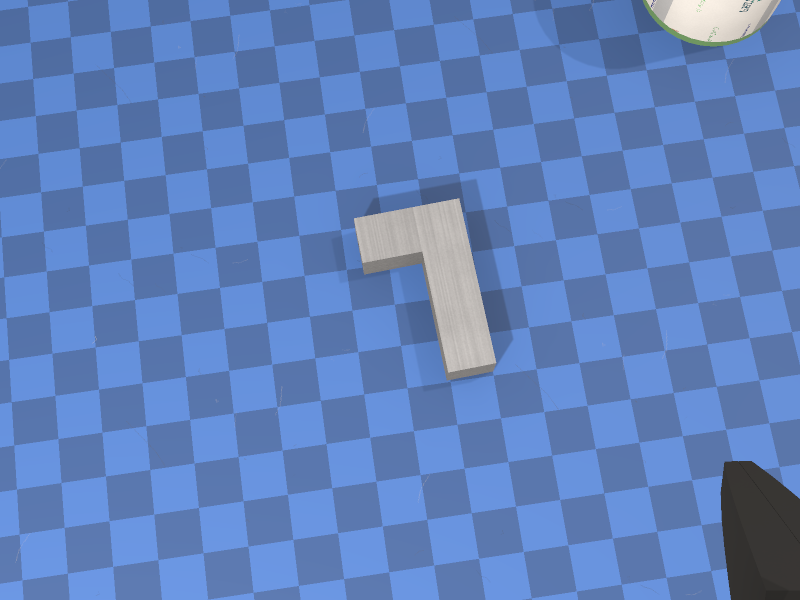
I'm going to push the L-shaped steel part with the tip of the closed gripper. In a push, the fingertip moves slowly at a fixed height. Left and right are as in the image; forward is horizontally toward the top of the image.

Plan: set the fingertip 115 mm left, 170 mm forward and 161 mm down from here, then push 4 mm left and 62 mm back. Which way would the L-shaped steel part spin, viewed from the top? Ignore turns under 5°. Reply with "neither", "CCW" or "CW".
CCW
